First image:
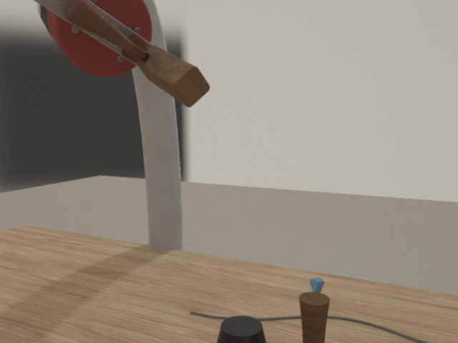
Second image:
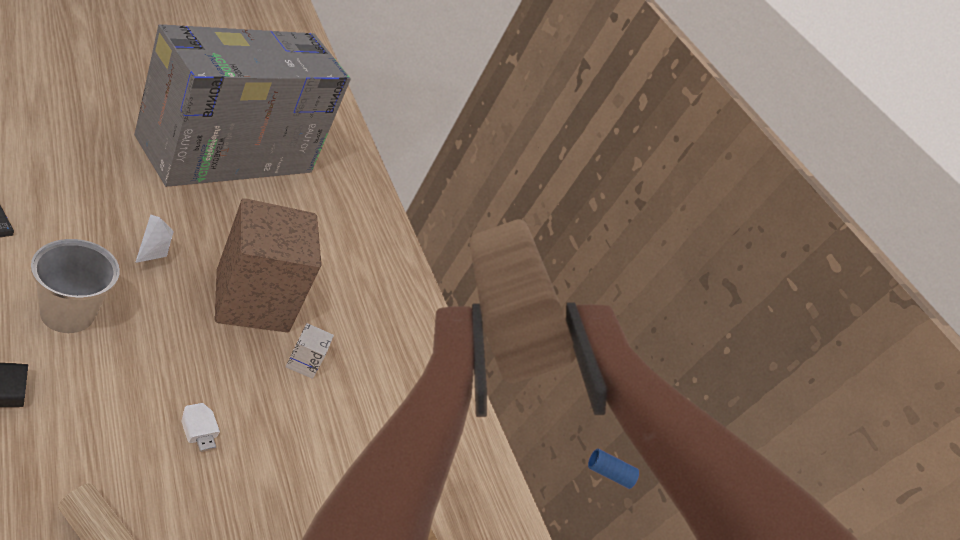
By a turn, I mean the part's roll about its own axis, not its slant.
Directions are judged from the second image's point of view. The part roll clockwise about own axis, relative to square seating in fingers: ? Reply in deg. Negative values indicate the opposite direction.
-19

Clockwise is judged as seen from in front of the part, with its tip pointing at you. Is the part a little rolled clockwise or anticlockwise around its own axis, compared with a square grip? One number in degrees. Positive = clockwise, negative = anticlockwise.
+19

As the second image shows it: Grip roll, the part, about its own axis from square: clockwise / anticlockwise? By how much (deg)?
Anticlockwise, 19°

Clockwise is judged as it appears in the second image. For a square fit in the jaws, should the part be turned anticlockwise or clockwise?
Clockwise
